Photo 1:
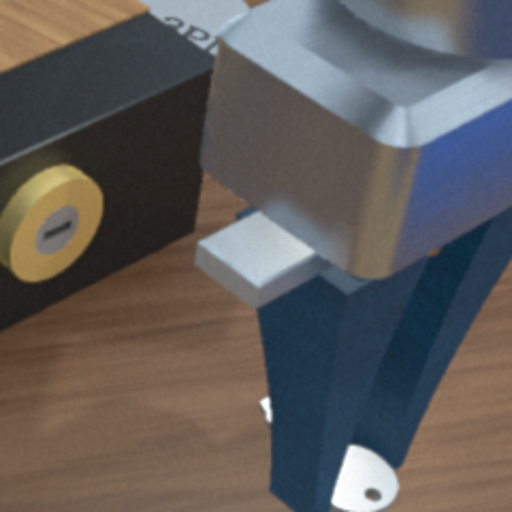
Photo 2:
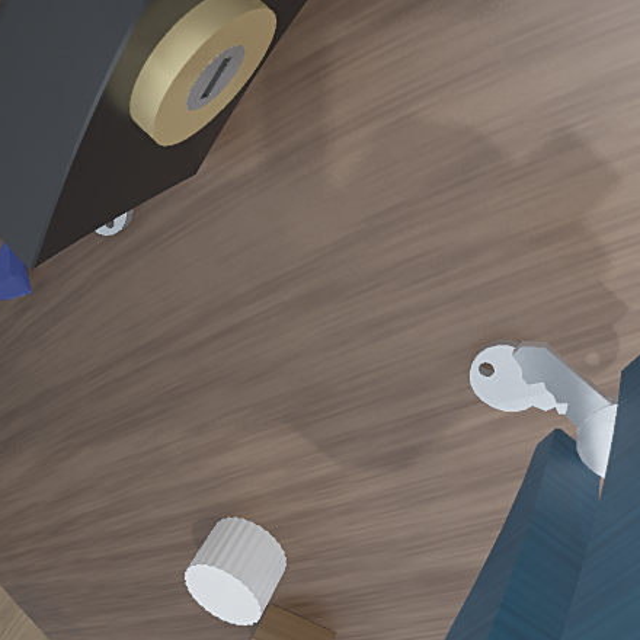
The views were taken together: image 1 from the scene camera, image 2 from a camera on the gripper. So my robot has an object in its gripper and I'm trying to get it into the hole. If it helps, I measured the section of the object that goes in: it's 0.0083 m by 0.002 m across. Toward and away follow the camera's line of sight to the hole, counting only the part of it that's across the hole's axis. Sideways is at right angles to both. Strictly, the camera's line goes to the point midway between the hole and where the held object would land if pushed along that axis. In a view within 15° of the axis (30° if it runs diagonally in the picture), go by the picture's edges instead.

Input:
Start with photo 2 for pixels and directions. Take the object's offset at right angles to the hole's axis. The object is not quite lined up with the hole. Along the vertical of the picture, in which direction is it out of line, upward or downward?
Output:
Downward

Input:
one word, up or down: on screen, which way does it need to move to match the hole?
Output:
up

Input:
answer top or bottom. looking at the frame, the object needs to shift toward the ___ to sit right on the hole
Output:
top

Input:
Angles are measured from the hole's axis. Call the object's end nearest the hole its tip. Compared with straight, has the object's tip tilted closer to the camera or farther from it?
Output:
Closer to the camera.
